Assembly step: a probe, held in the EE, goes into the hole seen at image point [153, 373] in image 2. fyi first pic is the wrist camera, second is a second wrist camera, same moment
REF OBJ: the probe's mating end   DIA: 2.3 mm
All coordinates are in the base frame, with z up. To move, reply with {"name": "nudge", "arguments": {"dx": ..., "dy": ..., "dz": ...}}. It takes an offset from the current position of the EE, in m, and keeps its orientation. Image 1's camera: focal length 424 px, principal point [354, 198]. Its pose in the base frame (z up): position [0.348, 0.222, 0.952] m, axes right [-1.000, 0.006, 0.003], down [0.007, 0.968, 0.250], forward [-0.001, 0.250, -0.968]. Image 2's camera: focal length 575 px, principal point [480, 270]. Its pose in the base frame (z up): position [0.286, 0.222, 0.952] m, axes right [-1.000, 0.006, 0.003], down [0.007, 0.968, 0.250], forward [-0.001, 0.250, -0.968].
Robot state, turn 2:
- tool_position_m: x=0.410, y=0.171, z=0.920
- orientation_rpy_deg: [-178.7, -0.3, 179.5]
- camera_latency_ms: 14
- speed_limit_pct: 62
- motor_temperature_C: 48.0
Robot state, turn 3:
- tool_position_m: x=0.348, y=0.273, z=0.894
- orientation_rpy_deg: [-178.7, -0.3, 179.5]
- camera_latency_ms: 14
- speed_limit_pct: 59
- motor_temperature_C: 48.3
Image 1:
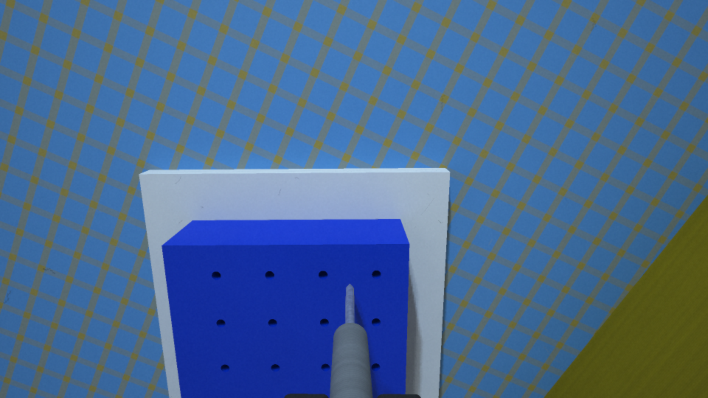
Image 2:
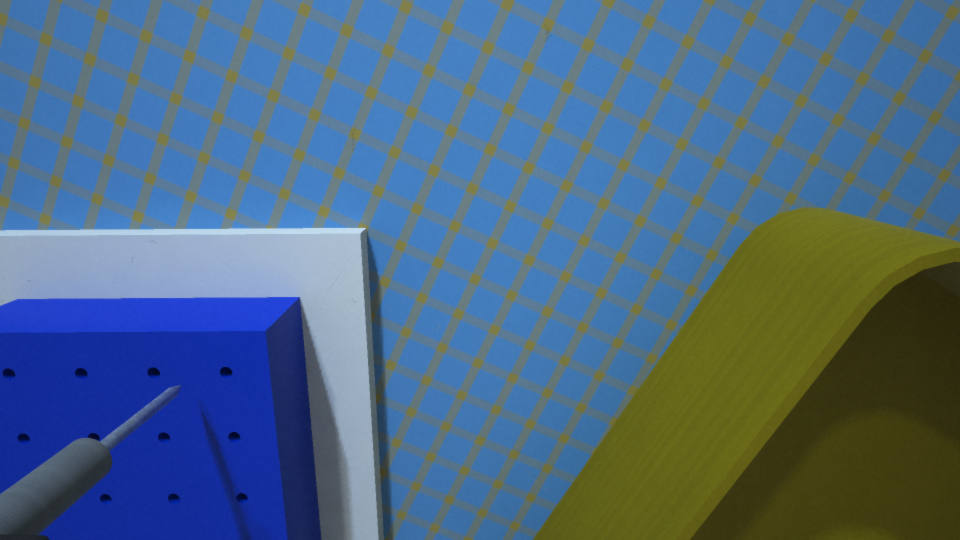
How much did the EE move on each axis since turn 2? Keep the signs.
x=-0.062, y=0.102, z=-0.026

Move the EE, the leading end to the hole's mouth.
{"name": "nudge", "arguments": {"dx": 0.008, "dy": -0.001, "dz": -0.004}}
